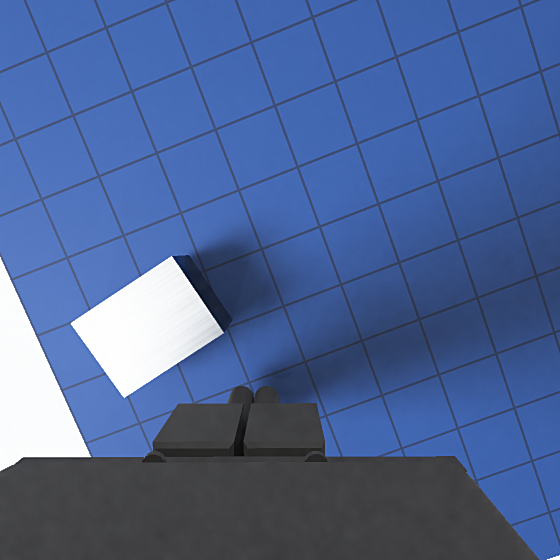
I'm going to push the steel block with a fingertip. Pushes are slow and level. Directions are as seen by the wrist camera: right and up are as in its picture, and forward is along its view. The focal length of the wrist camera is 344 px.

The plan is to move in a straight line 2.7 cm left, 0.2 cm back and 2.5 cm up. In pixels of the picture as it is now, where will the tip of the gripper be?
(178, 338)

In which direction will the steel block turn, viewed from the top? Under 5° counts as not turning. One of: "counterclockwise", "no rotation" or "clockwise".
no rotation

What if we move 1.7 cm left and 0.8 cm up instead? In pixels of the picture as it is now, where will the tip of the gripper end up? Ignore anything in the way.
(206, 386)

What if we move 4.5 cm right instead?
(378, 407)

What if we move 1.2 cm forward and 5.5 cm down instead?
(256, 535)

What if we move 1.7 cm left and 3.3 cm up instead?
(206, 316)
